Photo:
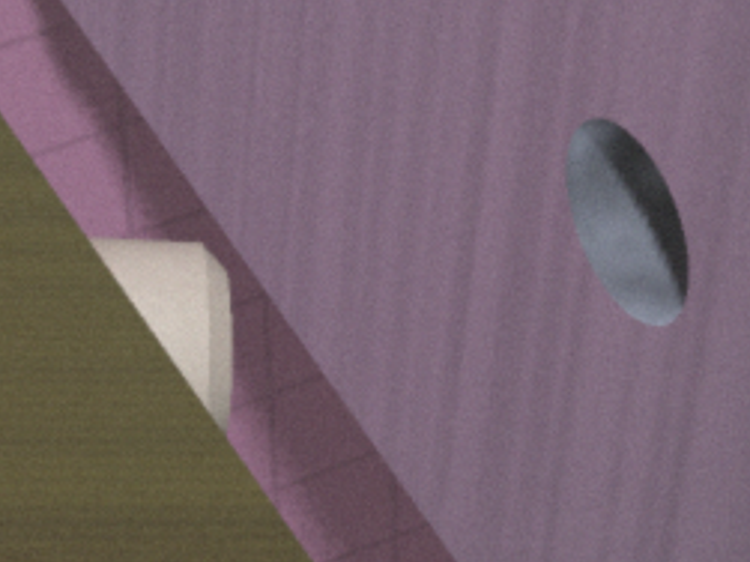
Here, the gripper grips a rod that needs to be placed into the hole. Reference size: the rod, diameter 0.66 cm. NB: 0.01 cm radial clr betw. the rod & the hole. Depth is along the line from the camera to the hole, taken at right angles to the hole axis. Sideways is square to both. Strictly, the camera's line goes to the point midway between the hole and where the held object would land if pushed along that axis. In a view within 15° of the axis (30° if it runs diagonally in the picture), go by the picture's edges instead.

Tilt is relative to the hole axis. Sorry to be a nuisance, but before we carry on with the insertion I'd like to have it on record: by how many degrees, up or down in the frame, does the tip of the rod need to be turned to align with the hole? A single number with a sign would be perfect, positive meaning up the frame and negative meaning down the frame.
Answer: +18°

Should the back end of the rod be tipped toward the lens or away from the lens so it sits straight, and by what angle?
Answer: Toward the lens, 16°

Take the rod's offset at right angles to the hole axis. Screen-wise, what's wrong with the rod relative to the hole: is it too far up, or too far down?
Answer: It's too far down on the screen.

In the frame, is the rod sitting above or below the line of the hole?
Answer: Below
